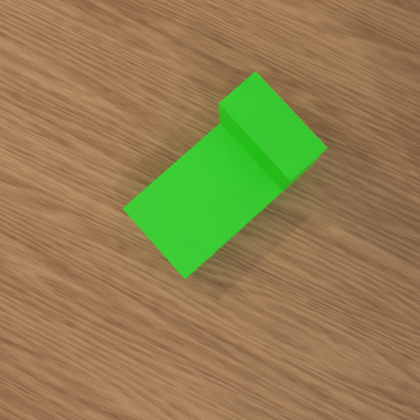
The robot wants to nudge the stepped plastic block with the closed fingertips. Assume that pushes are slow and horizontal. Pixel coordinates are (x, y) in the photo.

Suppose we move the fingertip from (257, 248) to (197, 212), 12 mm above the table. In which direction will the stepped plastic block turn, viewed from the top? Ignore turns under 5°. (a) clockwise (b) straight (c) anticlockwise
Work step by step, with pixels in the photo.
In the photo, it goes mostly left.
The center of mass is at (237, 168).
The push's line passes below the center of mass.
Pushing left, below the center of mass, turns it clockwise.
Answer: a
